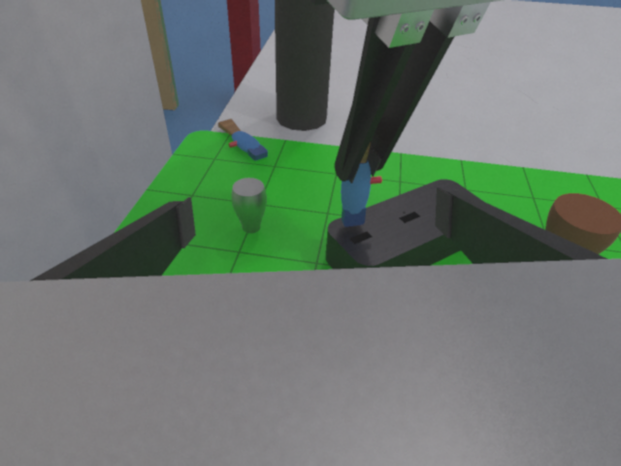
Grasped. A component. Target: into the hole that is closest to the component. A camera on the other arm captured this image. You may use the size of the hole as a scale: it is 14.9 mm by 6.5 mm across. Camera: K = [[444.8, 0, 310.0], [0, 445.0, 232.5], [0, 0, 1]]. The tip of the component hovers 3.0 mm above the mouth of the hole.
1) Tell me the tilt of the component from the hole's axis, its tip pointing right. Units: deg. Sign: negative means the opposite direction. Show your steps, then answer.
Tip at [352, 223]
30 mm back along its center line: [356, 184]
If it were straight, that would be at [357, 187]
The difference has a component of 1.7 px left
At about 1.6 px/mm, that's 1.7 / 1.6 = 1.1 mm
Its tail end leans asin(1.1 / 30) = 2° that way, so its tip points right
Final answer: 2

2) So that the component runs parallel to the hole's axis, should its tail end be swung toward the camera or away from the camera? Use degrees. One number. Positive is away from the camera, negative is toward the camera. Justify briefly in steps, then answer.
If it were straight, the component would be seen about 50° from end-on
It's seen about 55° from end-on
Its tail end leans 55 - 50 = 5° away from the camera, so its tip points toward the camera
Final answer: -5

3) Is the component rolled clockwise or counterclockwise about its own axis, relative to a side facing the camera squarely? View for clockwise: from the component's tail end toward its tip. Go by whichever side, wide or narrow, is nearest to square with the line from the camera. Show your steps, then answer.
Across its tip, its midline runs from [343, 224] to [361, 222]
Square to the camera, that would run from [343, 222] to [362, 224]
So it's rolled about 19° counterclockwise
Final answer: counterclockwise

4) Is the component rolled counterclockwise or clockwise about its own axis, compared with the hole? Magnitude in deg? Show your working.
Across its tip, its midline runs from [343, 224] to [361, 222]
Matched to the hole, that would run from [345, 226] to [360, 220]
So it's rolled about 20° clockwise
Final answer: clockwise, 20°

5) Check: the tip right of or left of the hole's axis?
left

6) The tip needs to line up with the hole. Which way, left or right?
right

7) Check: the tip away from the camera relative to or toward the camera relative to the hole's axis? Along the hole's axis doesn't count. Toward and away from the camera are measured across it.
away

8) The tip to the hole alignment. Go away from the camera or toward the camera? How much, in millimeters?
toward, 9.6 mm

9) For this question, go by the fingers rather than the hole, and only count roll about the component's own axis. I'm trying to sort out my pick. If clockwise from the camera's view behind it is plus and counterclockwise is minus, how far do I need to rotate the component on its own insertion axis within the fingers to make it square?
-20°
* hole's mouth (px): [360, 237]
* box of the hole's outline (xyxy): [348, 231, 372, 244]
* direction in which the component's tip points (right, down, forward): [-0.01, 0.80, 0.60]
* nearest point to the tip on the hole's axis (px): [361, 234]
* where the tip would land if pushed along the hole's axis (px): [352, 226]
